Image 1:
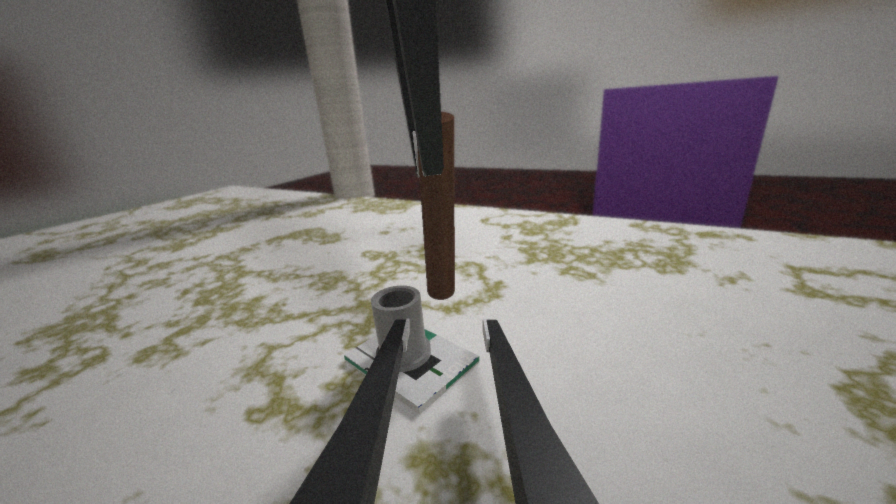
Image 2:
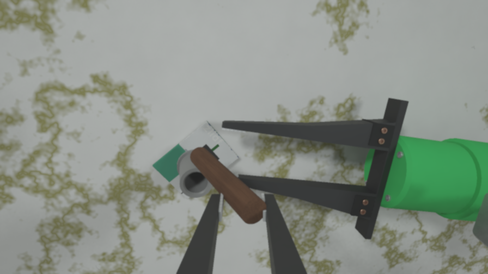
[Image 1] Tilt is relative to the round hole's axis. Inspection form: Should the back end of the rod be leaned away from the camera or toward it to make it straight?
The back end should be leaned 15° away from the camera.
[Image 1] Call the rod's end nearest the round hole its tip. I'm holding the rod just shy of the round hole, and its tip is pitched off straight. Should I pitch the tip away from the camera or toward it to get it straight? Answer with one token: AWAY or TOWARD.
TOWARD
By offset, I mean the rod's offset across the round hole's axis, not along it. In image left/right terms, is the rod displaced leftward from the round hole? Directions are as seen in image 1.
No
